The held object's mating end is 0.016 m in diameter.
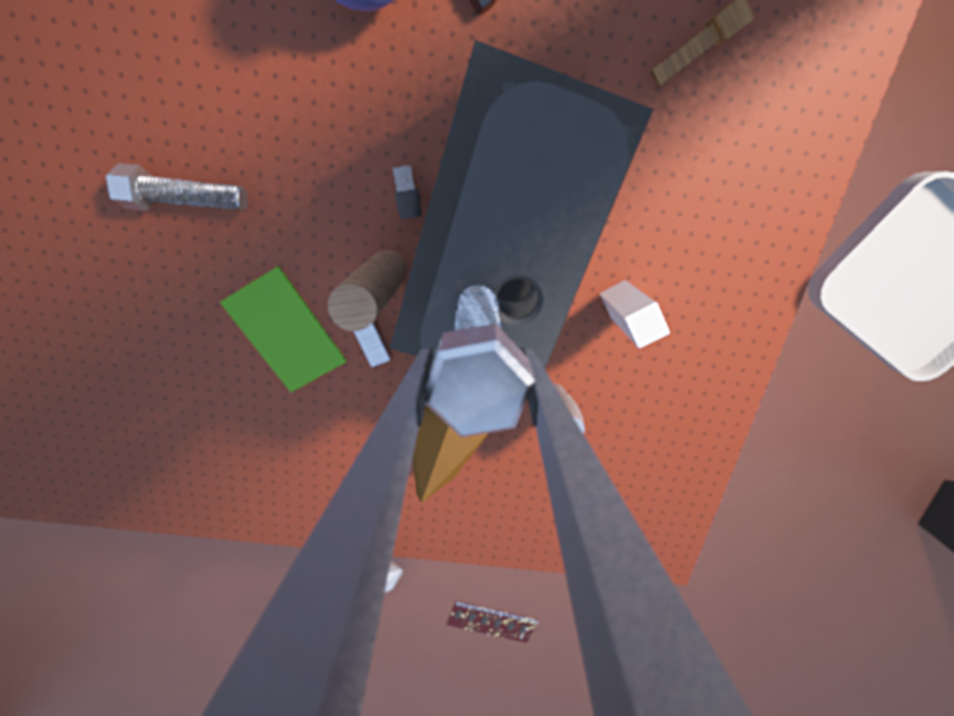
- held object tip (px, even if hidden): (477, 303)
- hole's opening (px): (517, 300)
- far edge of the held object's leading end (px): (480, 320)
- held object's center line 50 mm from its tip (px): (478, 348)
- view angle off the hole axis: 16°
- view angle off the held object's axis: 16°
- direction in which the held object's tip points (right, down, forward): [0.00, -0.38, 0.92]
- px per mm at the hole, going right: 2.4
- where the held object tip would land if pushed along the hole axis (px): (477, 302)
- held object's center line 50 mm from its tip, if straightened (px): (477, 346)
